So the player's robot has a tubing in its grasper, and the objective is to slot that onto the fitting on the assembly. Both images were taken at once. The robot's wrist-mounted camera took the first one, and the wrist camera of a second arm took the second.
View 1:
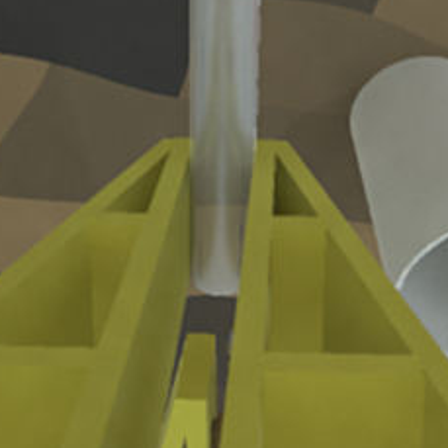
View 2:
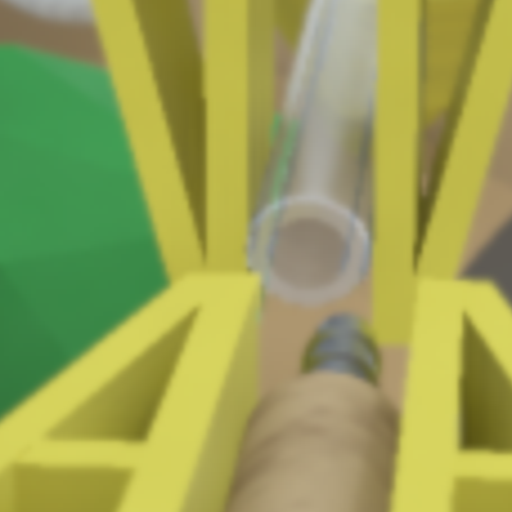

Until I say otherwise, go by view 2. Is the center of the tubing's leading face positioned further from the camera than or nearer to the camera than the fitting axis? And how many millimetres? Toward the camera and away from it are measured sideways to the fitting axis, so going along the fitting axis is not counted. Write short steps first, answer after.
View 2: leading end at (307,254), fitting at (345,341)
View 1: leading end at (221,277), fitting at (244,327)
Let g be the gap along the axis, d the offset away from view 2's camera, and s the offset to the right in view 2
s ≈ -3.3 mm
In view 2 it looks 4.9 mm out along the axis: 0.39 g - 0.92 d - 0.03 s = 4.9
In view 1 it looks 6.0 mm out along the axis: 0.85 g + 0.52 d + 0.07 s = 6.0
Solving: g = 8.4 mm, d = -1.7 mm
So: 1.7 mm nearer
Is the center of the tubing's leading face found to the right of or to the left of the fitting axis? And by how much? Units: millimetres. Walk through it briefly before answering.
Leading end at (307,254), fitting at (345,341)
Gap along the axis ≈ 8.4 mm
Pushed straight on, it lands at (295,304)
Its miss has a component of 56.1 px to the left
Scale that way ≈ 17.0 px/mm
Offset = 56.1 / 17.0 = 3.3 mm
So: 3.3 mm left
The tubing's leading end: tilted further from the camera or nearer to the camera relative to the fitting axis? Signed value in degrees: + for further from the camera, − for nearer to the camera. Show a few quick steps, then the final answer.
Leading end at (307,254)
30 mm back along its center line: (349,65)
If it were straight, that would be at (341,112)
The difference has a component of 48.6 px nearer to the camera
At about 12.77 px/mm, that's 48.6 / 12.77 = 3.8 mm
Its rear end leans asin(3.8 / 30) = 7° that way, so its leading end points further from the camera
So: 7
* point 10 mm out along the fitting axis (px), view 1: (245,257)
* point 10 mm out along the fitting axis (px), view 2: (356,279)
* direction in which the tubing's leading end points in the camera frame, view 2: [-0.03, 0.38, -0.92]
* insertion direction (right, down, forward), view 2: [-0.01, 0.27, -0.96]
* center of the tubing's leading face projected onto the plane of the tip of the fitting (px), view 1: (220,336)
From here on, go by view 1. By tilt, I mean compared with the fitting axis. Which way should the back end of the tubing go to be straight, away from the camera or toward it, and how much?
Away from the camera, 7 degrees.
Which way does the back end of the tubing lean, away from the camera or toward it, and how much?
Toward the camera, 7 degrees.
